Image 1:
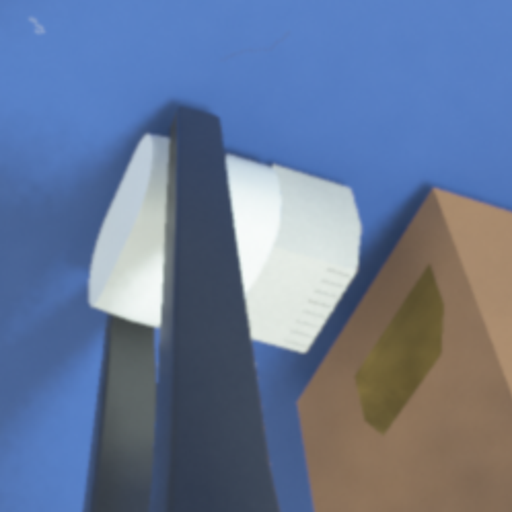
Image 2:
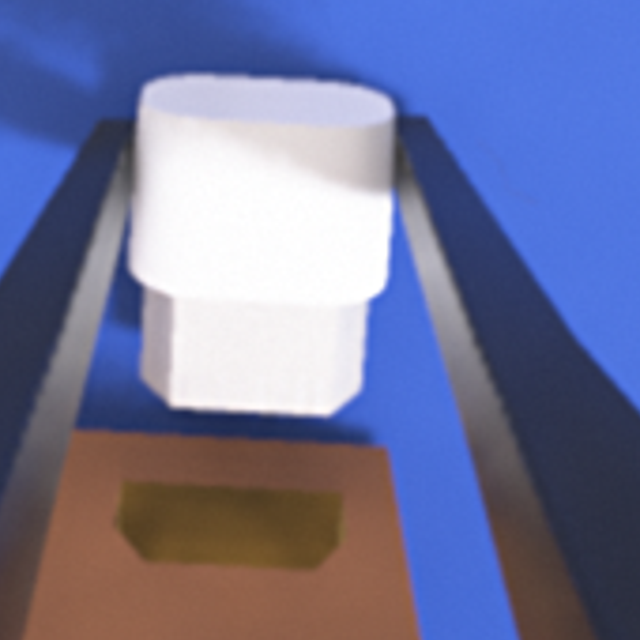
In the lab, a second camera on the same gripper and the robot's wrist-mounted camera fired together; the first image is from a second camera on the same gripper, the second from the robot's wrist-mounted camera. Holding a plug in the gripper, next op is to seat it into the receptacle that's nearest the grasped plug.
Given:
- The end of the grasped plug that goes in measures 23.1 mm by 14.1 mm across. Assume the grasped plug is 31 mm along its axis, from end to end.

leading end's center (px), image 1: (323, 279)
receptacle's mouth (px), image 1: (400, 357)
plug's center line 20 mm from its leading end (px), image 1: (194, 241)
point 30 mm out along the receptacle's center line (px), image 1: (198, 302)
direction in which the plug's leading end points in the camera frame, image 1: [0.93, 0.29, 0.22]
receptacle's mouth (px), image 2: (230, 524)
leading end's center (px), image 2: (250, 379)
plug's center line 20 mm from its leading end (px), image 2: (261, 202)
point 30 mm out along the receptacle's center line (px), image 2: (246, 246)
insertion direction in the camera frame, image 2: [-0.05, 0.97, 0.24]
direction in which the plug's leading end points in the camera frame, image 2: [-0.05, 0.97, 0.24]
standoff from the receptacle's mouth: 11 mm
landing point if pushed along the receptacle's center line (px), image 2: (245, 469)
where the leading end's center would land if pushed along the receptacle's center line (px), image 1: (390, 298)

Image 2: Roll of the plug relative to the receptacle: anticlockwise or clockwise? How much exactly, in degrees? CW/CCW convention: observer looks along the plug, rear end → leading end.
0°

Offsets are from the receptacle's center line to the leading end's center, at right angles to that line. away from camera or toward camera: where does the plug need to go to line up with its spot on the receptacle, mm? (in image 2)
toward camera, 11 mm

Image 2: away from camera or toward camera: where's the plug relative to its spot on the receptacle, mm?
away from camera, 11 mm
